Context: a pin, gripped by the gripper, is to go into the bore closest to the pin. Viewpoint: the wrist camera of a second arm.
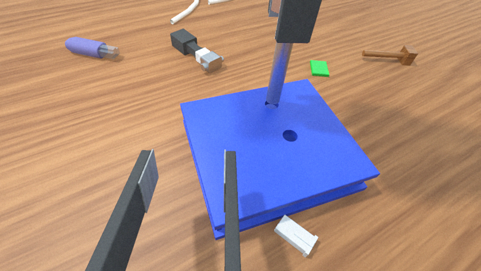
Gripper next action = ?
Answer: It's lined up and straight, so guide it straight in.
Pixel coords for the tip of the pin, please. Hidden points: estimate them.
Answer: (272, 99)
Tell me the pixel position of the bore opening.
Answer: (271, 104)
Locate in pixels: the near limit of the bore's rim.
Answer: (270, 109)
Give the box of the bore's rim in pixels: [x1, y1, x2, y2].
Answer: [264, 99, 278, 109]
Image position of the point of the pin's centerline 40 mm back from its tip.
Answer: (282, 53)
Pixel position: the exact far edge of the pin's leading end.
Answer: (273, 94)
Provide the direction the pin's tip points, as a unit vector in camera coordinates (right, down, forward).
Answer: [-0.06, 0.62, 0.78]
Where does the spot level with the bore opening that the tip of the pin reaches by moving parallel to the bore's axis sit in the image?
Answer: (271, 104)
